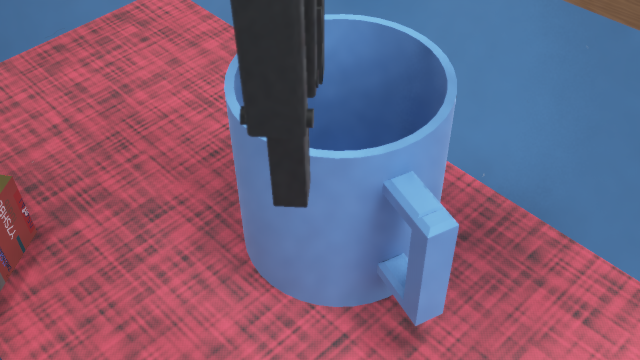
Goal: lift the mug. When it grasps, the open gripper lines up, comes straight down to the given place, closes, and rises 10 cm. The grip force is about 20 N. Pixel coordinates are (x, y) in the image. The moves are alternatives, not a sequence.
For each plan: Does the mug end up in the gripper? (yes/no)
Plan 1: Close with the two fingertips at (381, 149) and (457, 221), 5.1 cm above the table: yes
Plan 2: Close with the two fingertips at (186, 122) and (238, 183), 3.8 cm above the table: no
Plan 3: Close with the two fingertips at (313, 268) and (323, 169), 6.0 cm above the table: yes
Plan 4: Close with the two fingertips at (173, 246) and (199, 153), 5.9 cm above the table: no
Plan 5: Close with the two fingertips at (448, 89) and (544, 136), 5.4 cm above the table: no
